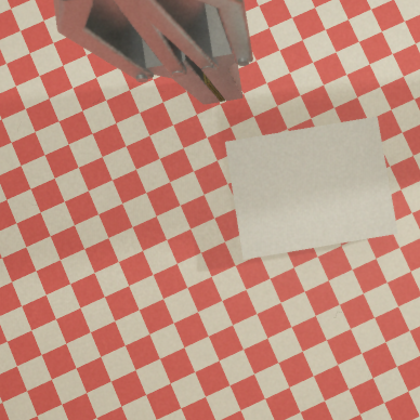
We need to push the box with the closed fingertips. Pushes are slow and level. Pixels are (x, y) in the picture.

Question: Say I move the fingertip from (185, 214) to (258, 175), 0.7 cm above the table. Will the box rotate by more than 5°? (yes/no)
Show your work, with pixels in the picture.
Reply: In the picture, it goes mostly right.
The center of mass is at (312, 190).
The push's line passes above the center of mass.
Pushing right, above the center of mass, turns it clockwise.
Answer: yes
